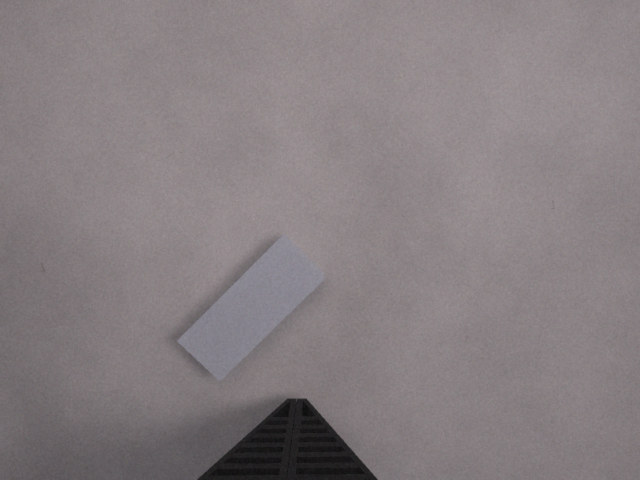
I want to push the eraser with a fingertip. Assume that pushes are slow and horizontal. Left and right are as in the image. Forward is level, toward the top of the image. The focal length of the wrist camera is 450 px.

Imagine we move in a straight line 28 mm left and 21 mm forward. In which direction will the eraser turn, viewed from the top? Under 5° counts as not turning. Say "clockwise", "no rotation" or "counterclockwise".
clockwise
